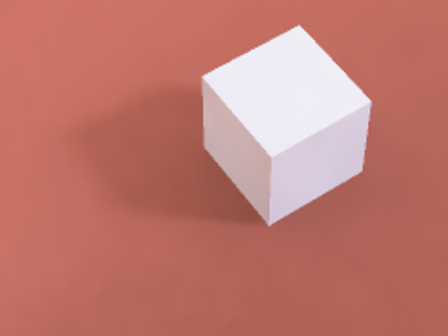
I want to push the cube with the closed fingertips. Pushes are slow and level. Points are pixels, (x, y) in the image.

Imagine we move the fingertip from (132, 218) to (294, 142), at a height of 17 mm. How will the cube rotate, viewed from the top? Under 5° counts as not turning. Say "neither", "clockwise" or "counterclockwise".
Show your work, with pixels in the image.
In the image, it goes mostly right.
The center of mass is at (284, 125). Projected to the push's height, it's at (284, 116).
The push's line passes below the center of mass.
Pushing right, below the center of mass, turns it counterclockwise.
Answer: counterclockwise
